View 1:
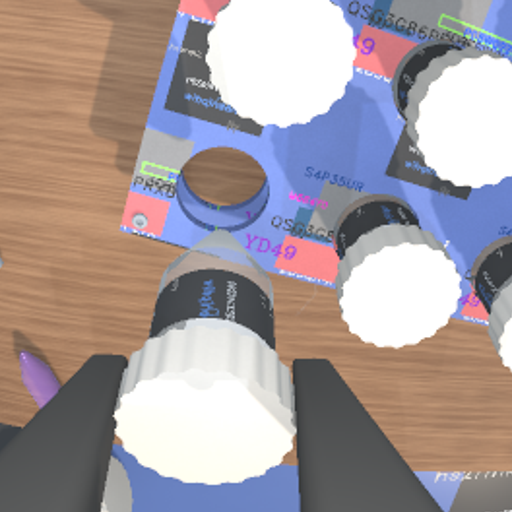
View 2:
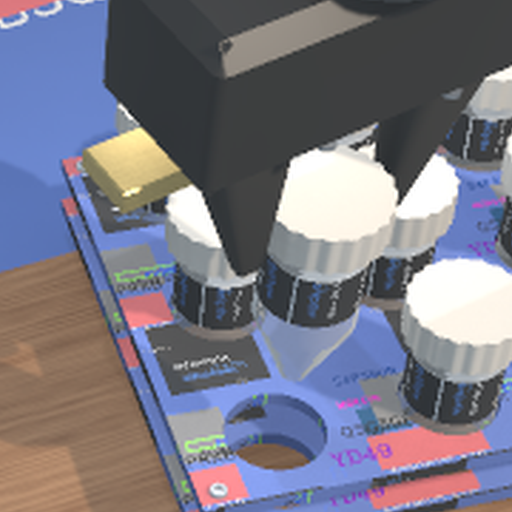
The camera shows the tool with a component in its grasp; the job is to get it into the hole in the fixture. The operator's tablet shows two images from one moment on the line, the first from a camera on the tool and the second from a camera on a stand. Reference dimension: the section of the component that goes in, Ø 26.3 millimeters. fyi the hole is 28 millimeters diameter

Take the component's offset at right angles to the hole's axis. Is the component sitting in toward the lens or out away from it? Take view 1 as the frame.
out
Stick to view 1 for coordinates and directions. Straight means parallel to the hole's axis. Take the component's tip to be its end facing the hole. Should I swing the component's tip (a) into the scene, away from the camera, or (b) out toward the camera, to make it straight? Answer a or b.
a
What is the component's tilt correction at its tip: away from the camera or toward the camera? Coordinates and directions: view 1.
The tip needs 5° away from the camera.
